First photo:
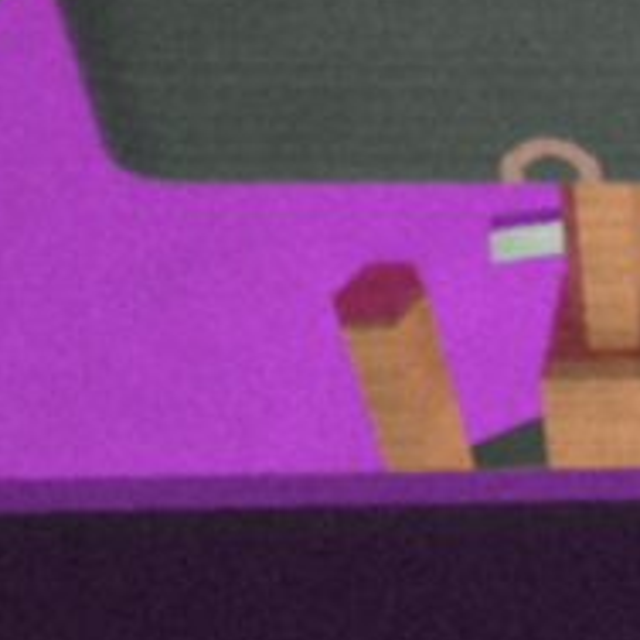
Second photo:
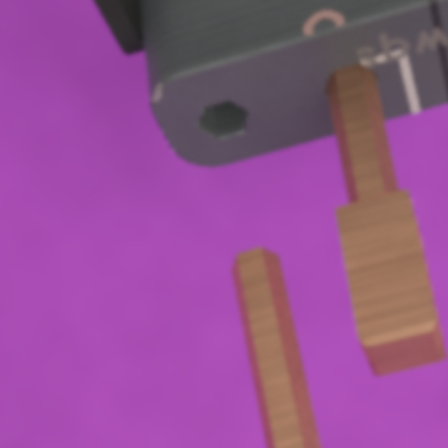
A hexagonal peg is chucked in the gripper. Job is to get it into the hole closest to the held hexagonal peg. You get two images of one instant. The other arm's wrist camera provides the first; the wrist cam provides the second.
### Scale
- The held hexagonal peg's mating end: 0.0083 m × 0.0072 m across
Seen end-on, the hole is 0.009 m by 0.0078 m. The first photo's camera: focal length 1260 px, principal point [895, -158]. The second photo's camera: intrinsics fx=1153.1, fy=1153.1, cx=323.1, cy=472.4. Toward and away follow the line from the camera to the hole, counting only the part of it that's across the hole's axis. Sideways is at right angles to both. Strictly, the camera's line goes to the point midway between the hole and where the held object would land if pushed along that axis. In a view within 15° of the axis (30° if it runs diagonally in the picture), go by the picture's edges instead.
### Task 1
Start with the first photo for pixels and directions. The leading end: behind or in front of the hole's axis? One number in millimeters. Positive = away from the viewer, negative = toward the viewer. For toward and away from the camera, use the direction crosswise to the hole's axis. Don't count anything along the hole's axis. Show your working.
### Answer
The first photo: leading end at [377, 290], hole at [297, 64]
The second photo: leading end at [254, 259], hole at [223, 120]
Let g be the gap along the axis, d the offset away from the first photo's camera, and s the offset to the right in the first photo
s ≈ 2.3 mm
In the first photo it looks 20.5 mm out along the axis: 0.81 g - 0.59 d + 0.01 s = 20.5
In the second photo it looks 21.7 mm out along the axis: 0.74 g + 0.65 d + 0.14 s = 21.7
Solving: g = 26.9 mm, d = 2.2 mm
=> 2.2
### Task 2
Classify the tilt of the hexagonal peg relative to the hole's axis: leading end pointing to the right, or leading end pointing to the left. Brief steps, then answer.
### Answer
Leading end at [377, 290]
20 mm back along its center line: [420, 434]
If it were straight, that would be at [408, 440]
The difference has a component of 13.4 px to the right
At about 11.82 px/mm, that's 13.4 / 11.82 = 1.1 mm
Its back end leans asin(1.1 / 20) = 3° that way, so its leading end points to the left
=> Left
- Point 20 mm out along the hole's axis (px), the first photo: [339, 258]
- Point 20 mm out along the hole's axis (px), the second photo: [237, 216]
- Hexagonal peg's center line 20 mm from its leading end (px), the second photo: [276, 365]
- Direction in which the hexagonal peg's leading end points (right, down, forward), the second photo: [-0.20, -0.90, 0.40]
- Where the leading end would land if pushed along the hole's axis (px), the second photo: [236, 129]
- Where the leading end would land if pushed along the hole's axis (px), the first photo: [327, 40]
